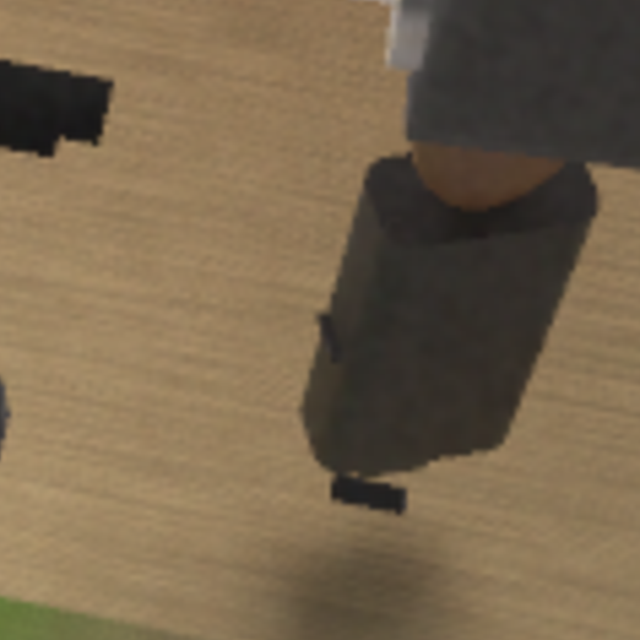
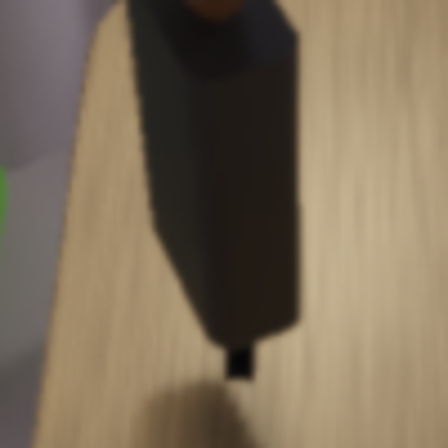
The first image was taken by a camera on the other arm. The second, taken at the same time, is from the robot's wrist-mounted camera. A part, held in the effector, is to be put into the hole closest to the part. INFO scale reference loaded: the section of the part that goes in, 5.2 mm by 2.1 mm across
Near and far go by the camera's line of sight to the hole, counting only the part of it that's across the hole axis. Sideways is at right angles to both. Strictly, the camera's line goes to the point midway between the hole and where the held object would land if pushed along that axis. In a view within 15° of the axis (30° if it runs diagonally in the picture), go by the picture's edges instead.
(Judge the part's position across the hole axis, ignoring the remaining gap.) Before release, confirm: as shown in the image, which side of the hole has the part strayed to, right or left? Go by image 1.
Right
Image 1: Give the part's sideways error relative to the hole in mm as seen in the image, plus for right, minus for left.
+0.8 mm
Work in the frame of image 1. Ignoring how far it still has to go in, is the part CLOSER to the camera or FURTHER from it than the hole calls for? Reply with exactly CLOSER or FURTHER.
CLOSER
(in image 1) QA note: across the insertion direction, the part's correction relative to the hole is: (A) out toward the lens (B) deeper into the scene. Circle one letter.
B
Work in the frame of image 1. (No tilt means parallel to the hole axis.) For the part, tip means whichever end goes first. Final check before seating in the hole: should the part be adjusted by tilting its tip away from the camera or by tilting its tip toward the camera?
It should be adjusted by tilting its tip 2° toward the camera.
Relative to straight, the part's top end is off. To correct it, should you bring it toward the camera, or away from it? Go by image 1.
away
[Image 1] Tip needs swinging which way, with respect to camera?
Toward the camera.
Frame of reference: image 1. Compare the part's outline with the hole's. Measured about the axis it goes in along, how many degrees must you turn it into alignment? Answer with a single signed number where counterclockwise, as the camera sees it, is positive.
-25 degrees
